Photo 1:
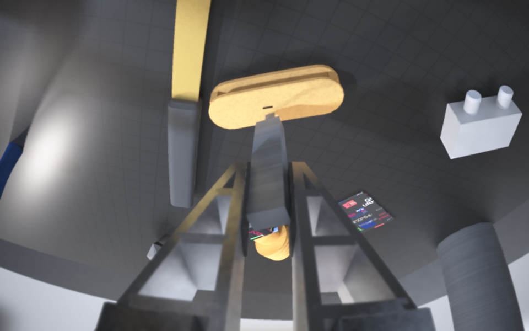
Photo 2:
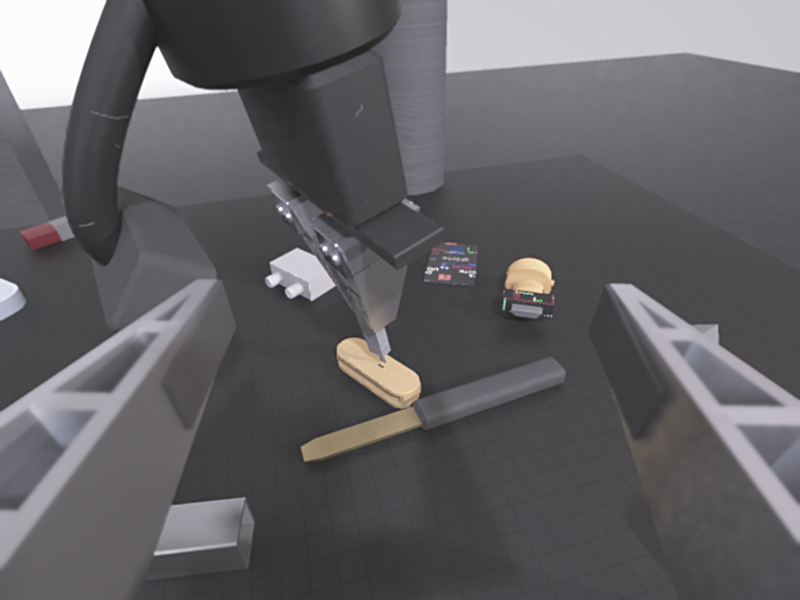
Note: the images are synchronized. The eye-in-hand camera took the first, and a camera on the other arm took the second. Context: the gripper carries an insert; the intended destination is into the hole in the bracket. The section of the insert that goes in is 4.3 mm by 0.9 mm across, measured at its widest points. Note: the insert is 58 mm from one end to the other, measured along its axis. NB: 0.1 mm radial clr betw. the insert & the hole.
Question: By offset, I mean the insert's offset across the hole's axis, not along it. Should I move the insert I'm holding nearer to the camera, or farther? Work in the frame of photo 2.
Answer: I should move it nearer.

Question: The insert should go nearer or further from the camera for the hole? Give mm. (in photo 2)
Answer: Nearer, 2.1 mm.

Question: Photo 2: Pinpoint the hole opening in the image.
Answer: (380, 366)

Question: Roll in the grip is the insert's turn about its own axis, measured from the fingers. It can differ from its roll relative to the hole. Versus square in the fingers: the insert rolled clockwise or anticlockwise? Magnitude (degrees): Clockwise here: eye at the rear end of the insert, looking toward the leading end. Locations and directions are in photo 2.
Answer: Unclear from this view: probably between 3° clockwise and 25° anticlockwise. I'd look again from closer, or from another side.

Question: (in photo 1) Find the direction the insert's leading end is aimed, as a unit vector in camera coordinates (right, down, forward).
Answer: [0.03, -0.64, 0.77]

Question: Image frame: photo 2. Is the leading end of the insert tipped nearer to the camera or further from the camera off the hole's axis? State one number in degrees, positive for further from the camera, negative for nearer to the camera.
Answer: +8

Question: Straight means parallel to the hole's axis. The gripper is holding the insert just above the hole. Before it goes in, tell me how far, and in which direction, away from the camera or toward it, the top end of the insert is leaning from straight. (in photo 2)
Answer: 8 degrees, toward the camera

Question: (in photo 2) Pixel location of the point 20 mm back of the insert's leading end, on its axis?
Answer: (376, 338)

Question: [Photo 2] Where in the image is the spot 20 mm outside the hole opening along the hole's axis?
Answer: (379, 339)

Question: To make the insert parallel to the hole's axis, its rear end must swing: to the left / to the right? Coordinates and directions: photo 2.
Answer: right

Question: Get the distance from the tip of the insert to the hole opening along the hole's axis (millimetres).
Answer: 1.6 mm

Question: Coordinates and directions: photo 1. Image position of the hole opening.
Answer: (267, 107)

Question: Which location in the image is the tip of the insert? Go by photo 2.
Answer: (383, 361)

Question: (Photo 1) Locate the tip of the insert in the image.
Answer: (270, 114)

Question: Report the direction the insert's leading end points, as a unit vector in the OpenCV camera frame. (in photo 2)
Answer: [0.18, 0.70, 0.69]

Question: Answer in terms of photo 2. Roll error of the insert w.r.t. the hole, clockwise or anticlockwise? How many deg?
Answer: Unclear from this view: somewhere between 4° anticlockwise and 31° anticlockwise. I'd look again from closer, or from another side.

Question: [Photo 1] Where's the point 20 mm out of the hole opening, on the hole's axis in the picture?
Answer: (269, 141)

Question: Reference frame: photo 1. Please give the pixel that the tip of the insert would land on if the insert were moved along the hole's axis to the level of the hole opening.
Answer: (269, 111)

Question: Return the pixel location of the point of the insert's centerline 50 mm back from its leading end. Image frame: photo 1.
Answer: (269, 198)

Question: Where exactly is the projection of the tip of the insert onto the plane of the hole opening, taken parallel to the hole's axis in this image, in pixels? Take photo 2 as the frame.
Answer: (383, 363)

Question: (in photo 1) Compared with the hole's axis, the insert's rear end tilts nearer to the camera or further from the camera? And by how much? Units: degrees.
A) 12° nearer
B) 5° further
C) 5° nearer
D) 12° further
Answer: A
